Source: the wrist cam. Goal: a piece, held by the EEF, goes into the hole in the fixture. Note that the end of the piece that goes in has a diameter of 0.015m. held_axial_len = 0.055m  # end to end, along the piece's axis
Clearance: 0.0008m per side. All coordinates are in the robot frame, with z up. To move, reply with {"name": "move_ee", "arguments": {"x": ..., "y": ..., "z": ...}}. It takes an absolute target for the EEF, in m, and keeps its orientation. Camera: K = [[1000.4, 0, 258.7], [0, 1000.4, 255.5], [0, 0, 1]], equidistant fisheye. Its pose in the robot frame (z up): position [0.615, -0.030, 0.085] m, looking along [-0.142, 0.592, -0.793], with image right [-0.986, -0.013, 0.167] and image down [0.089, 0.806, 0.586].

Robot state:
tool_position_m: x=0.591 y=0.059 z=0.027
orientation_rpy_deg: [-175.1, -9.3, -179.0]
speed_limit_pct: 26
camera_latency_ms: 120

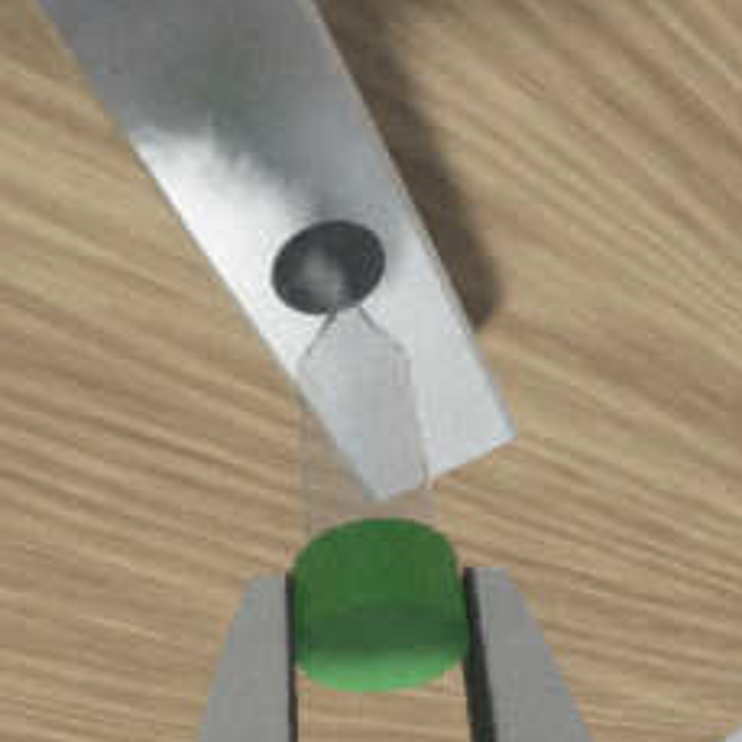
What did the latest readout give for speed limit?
26%
